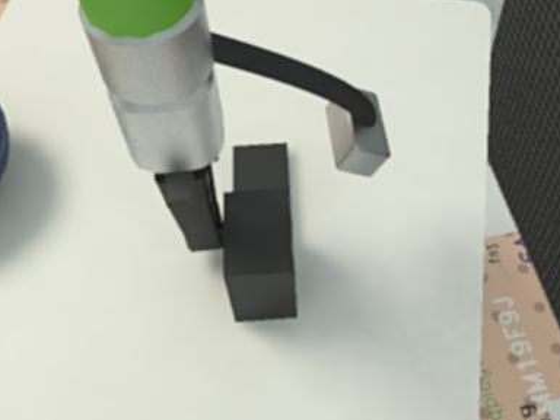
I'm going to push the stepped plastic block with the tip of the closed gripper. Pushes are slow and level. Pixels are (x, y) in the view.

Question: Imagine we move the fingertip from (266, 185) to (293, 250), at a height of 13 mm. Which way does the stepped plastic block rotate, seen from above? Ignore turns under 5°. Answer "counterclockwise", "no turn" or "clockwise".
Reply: clockwise
